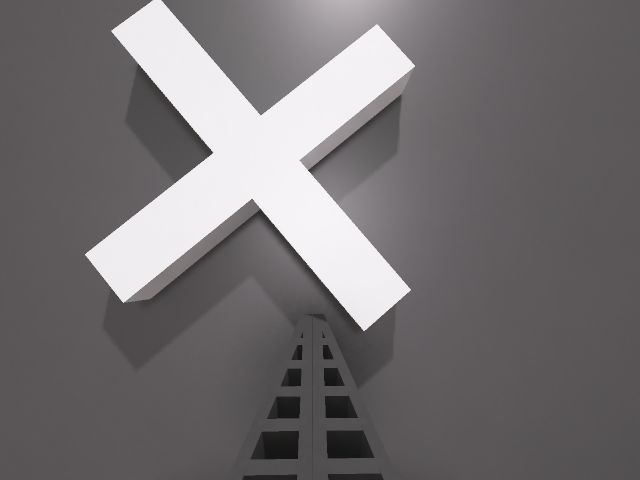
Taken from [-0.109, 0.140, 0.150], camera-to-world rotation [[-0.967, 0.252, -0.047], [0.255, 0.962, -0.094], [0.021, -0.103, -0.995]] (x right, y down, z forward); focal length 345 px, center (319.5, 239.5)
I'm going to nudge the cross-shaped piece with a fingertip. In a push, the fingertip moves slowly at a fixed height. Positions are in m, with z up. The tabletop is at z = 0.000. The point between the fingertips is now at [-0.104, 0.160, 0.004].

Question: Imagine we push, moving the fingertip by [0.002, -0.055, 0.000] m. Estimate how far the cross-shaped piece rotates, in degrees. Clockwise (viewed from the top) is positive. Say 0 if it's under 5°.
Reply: -9

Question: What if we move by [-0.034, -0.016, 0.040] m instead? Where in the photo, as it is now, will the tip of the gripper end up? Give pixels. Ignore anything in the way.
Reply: [406, 262]
